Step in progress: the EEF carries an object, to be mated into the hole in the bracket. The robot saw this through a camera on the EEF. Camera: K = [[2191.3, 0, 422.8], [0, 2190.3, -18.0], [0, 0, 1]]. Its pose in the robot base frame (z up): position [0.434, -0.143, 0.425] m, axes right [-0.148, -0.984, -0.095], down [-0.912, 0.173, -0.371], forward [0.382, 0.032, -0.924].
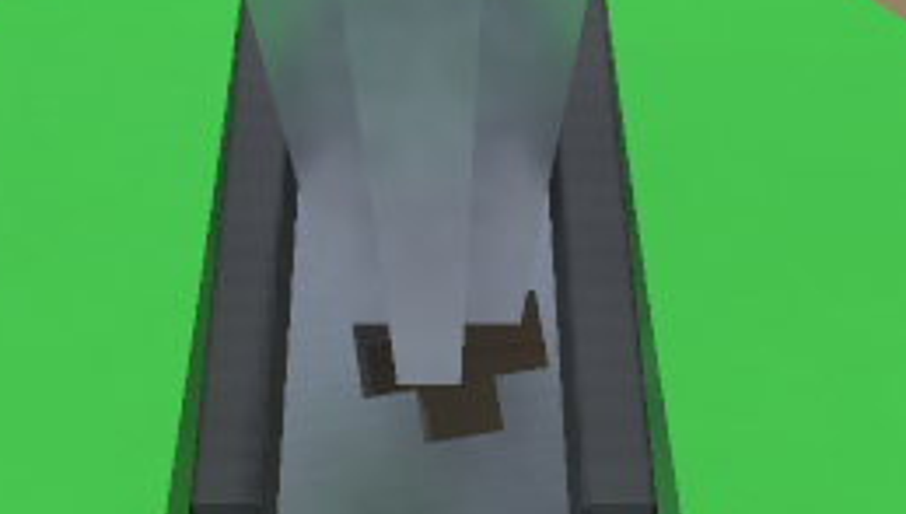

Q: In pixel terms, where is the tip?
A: (429, 293)
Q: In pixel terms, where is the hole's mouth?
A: (449, 344)
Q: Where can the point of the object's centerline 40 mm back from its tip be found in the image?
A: (419, 43)
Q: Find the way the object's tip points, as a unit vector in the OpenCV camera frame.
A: [0.01, 0.31, 0.95]
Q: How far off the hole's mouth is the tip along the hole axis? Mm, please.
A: Unclear when looking along the axis: about 6 to 18 mm. A side view would help.
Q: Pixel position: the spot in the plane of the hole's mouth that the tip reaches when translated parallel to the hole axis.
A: (448, 344)
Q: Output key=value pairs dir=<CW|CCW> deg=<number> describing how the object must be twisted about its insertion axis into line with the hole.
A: dir=CCW deg=9
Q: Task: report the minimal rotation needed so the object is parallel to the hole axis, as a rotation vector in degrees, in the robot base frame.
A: [-4, 5, 0]
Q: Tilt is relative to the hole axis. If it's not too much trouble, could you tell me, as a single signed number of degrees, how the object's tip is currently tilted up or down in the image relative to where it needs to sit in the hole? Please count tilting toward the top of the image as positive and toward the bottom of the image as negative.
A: +4°
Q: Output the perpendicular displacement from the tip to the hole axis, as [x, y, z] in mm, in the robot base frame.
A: [0.0, 0.0, 0.0]
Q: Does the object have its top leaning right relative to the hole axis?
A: Yes
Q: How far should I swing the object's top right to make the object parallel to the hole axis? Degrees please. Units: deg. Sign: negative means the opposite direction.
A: -5
